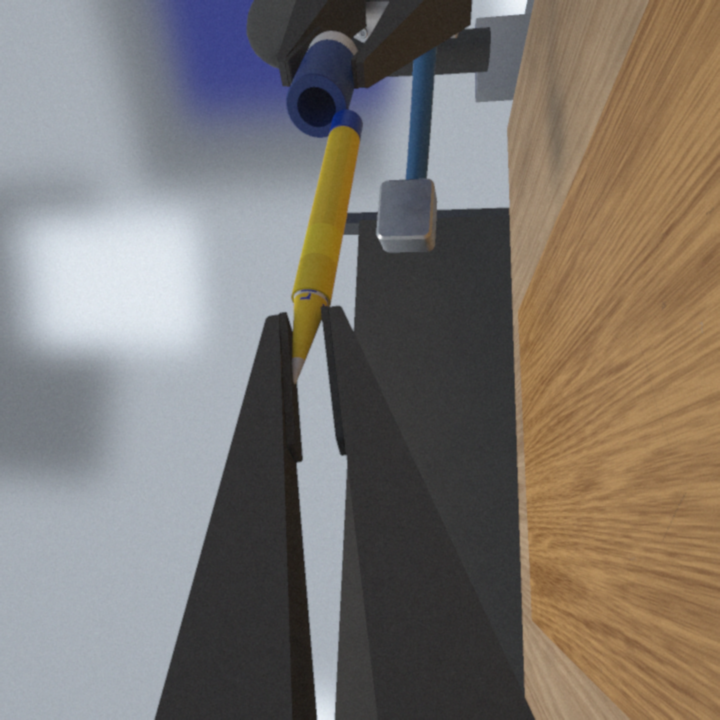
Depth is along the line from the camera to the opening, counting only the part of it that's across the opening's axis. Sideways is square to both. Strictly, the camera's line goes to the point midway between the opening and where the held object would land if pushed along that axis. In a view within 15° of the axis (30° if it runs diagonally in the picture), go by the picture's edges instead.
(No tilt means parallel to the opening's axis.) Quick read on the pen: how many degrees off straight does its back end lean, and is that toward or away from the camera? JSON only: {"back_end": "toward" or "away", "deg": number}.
{"back_end": "away", "deg": 9}
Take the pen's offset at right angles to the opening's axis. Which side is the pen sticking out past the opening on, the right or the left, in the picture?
right
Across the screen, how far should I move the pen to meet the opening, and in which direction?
11 mm to the left
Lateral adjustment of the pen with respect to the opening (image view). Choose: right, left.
Left
